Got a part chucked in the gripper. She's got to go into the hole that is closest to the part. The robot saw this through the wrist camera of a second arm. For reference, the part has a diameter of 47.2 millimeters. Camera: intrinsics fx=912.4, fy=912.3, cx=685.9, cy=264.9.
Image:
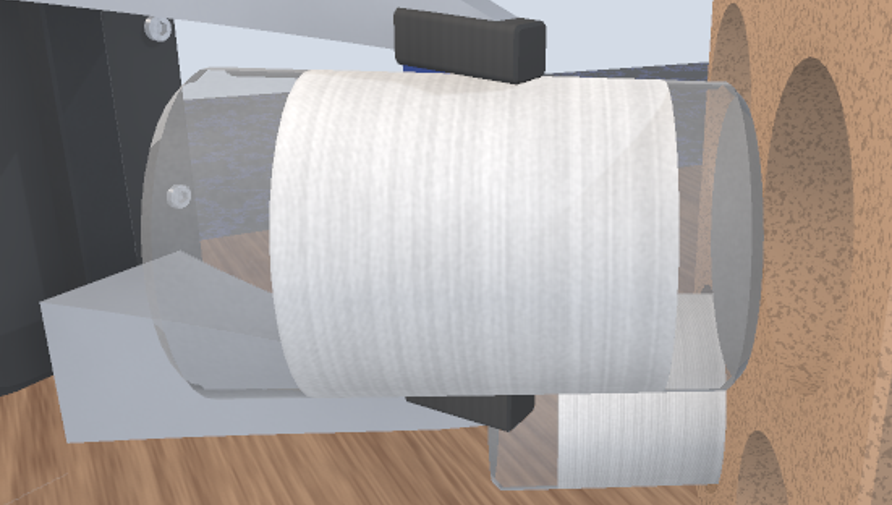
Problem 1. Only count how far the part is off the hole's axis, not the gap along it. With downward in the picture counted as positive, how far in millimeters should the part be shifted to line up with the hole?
-2 mm
